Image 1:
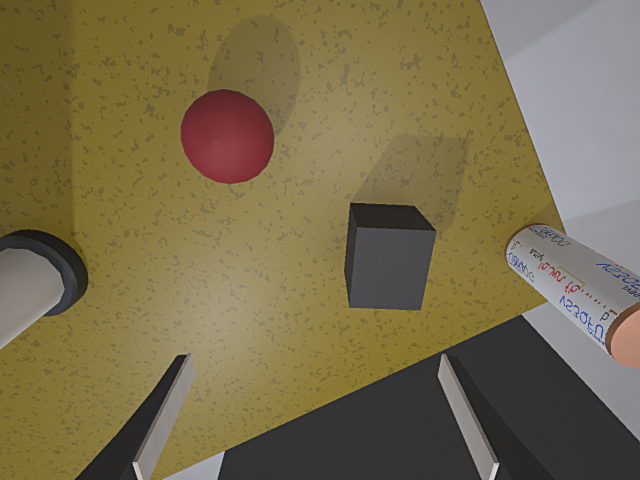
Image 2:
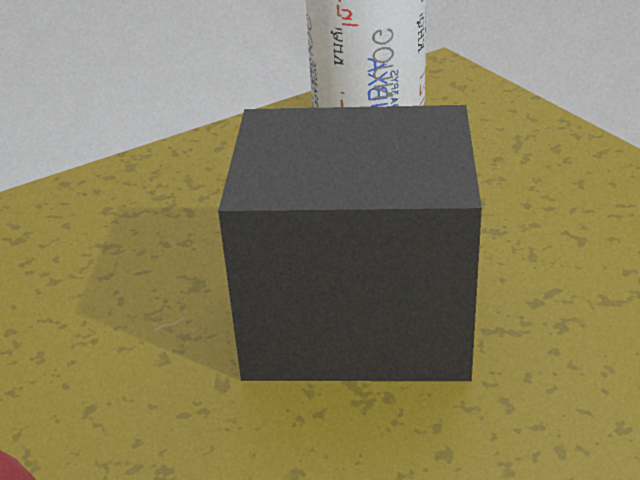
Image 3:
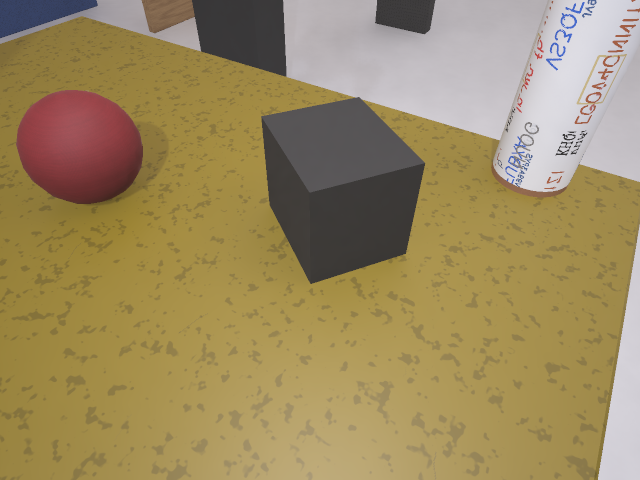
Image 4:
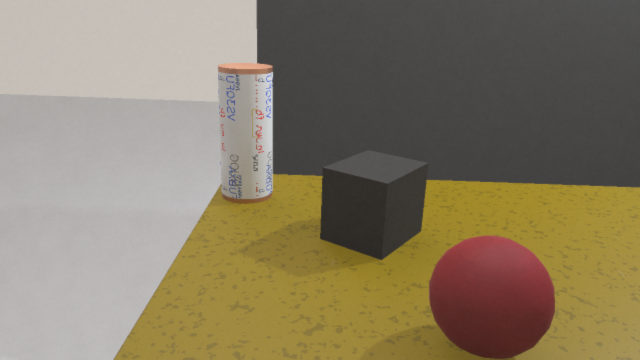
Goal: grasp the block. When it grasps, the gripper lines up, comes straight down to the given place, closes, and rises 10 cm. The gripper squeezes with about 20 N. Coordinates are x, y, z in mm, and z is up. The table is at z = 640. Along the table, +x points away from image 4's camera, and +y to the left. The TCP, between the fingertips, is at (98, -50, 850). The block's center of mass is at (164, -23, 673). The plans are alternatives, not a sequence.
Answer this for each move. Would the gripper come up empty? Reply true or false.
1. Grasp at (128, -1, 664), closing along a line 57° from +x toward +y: true
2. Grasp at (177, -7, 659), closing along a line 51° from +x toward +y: true
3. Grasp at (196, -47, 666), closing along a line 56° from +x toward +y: true
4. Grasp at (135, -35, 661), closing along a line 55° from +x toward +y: true
